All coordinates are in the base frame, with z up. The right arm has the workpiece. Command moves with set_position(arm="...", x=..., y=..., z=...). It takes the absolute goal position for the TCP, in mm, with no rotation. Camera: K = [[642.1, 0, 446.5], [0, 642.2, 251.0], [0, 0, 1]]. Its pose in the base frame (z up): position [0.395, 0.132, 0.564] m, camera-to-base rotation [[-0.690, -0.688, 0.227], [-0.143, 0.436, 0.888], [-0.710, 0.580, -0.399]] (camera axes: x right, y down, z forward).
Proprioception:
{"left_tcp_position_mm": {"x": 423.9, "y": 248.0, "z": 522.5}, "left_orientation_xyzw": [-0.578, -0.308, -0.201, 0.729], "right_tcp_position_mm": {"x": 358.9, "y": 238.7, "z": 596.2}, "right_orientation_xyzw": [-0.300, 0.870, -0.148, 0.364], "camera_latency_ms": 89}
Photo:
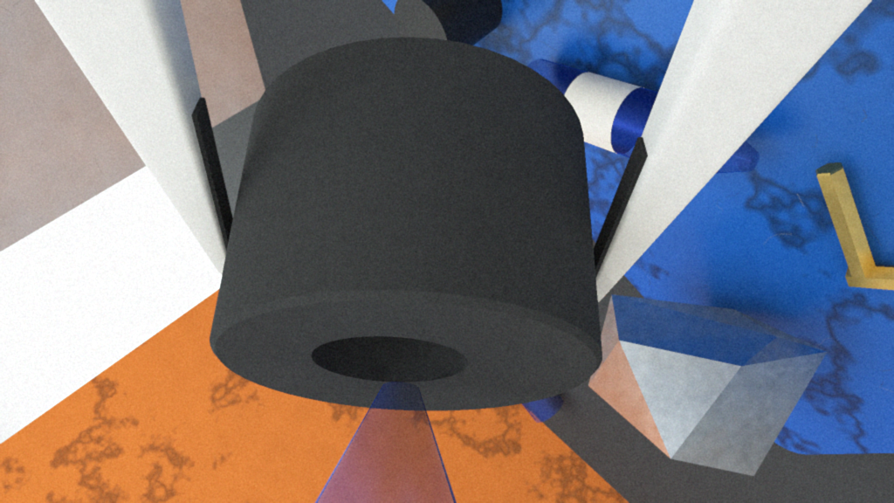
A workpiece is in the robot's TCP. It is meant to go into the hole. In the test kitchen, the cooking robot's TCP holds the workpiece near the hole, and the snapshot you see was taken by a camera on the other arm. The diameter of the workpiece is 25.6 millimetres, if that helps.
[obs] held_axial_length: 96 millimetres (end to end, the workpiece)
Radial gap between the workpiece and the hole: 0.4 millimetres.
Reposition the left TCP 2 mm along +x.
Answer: set_position(arm="left", x=425.9, y=248.0, z=522.5)

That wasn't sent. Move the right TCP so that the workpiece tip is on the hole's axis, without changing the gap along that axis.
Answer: set_position(arm="right", x=360.6, y=233.3, z=597.9)
